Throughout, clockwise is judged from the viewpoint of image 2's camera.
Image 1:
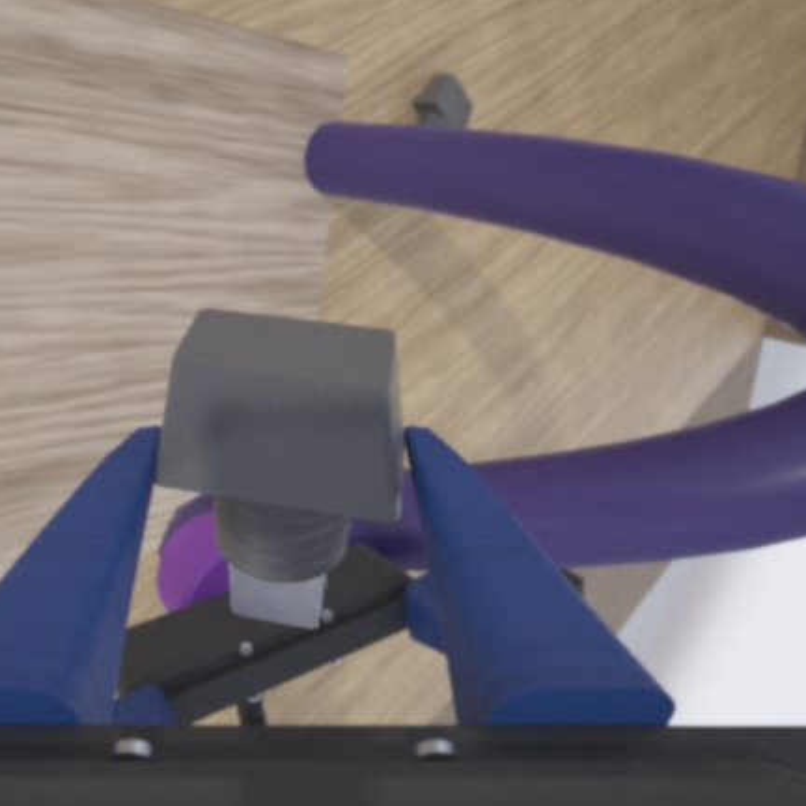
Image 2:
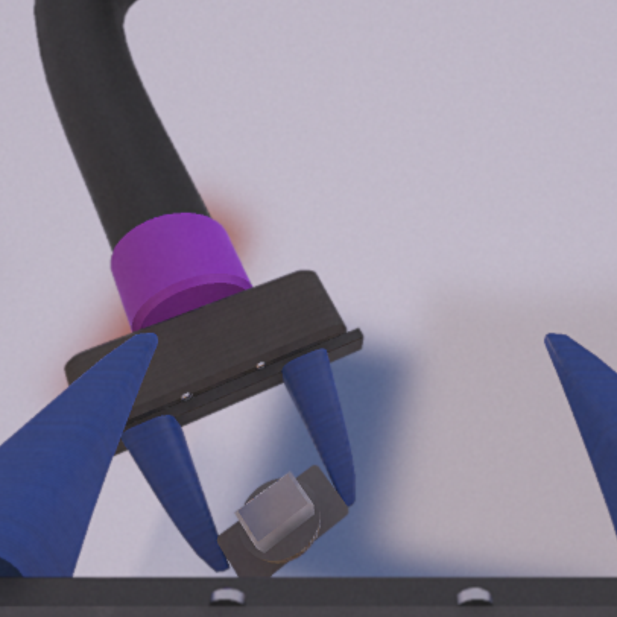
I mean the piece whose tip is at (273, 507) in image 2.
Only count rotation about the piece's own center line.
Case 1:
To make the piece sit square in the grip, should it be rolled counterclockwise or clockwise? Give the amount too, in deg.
Clockwise, 11°
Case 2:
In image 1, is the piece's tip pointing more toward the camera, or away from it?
Away
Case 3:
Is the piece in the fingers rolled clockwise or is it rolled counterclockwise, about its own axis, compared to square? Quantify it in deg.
Counterclockwise, 11°
